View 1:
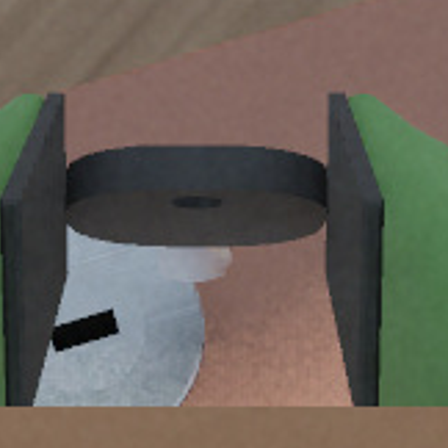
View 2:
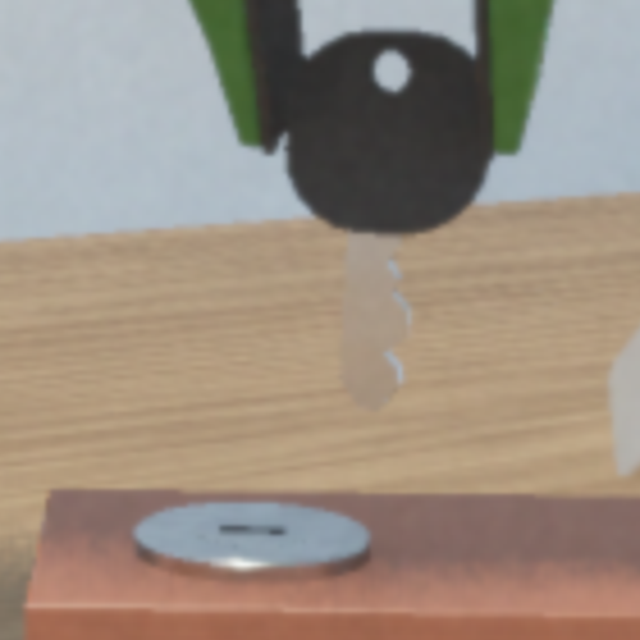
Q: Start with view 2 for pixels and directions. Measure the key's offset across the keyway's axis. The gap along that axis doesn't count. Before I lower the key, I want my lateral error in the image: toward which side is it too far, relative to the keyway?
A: The right.
